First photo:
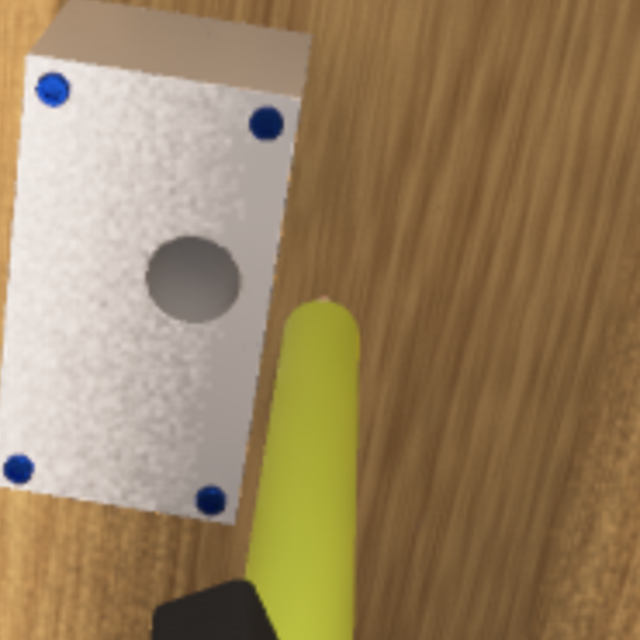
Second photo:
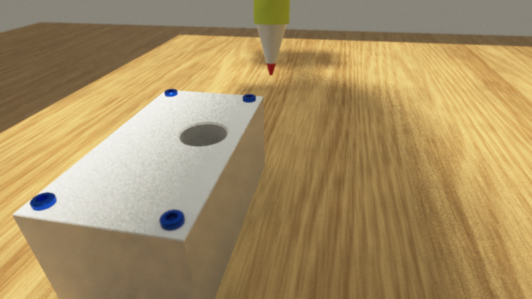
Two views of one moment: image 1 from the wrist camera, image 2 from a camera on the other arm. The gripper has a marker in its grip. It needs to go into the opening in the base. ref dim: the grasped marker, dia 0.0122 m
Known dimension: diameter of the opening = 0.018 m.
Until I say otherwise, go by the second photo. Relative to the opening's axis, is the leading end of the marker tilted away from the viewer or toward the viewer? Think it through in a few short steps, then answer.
If it were straight, the marker would be seen about 71° from end-on
It's seen about 78° from end-on
Its tail end leans 78 - 71 = 7° away from the viewer, so its leading end points toward the viewer
Final answer: Toward

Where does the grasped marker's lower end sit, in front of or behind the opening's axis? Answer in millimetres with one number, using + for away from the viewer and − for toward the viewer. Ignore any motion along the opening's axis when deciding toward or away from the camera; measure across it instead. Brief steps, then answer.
The second photo: leading end at (271, 75), opening at (203, 133)
The first photo: leading end at (324, 298), opening at (192, 282)
Let g be the gap along the axis, d the offset away from the second photo's camera, and s the offset to the right in the second photo
s ≈ 26.6 mm
In the second photo it looks 18.2 mm out along the axis: 0.88 g + 0.47 d - 0.06 s = 18.2
In the first photo it looks -3.4 mm out along the axis: 0.46 g - 0.8 d - 0.37 s = -3.4
Solving: g = 20.5 mm, d = 3.7 mm
Final answer: 3.7

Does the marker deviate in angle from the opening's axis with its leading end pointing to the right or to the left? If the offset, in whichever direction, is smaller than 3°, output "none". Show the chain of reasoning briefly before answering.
Leading end at (271, 75)
20 mm back along its center line: (271, 16)
If it were straight, that would be at (270, 17)
The difference has a component of 1.8 px to the right
At about 2.95 px/mm, that's 1.8 / 2.95 = 0.6 mm
Its tail end leans asin(0.6 / 20) = 2° that way, so its leading end points to the left
Final answer: none
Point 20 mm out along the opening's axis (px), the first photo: (178, 333)
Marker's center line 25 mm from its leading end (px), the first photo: (319, 353)
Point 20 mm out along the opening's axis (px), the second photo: (196, 83)
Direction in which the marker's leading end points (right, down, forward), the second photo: [0.00, 0.91, 0.41]
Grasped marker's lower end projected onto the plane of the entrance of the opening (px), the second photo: (271, 124)
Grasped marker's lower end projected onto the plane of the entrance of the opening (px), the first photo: (329, 247)
